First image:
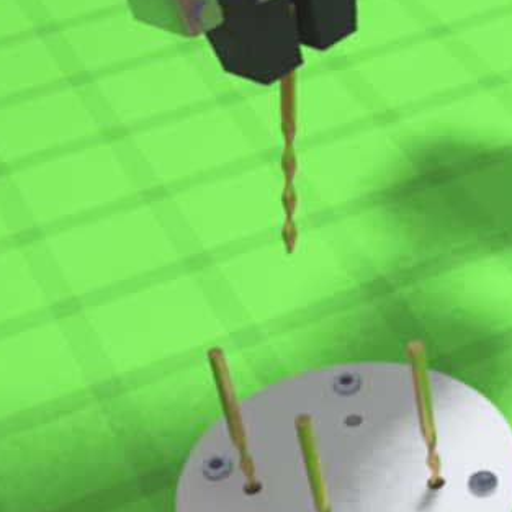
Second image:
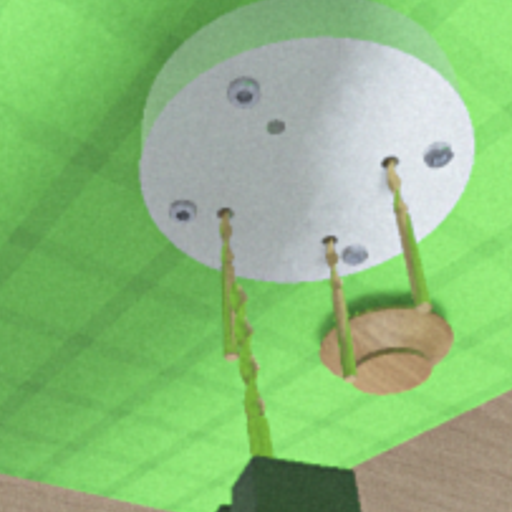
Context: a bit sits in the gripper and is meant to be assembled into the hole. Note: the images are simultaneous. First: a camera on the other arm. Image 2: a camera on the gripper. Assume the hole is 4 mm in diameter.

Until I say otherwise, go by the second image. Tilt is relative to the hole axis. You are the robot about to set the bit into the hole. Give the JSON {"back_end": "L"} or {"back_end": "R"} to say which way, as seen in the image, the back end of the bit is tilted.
{"back_end": "R"}
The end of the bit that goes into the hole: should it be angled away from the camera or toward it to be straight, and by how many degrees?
Toward the camera, 13°
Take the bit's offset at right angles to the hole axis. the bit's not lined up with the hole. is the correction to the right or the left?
to the right
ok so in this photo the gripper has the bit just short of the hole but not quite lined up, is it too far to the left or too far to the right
too far to the left
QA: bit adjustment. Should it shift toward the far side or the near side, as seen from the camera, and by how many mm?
Far side, 4 mm
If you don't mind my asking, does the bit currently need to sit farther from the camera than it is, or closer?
farther
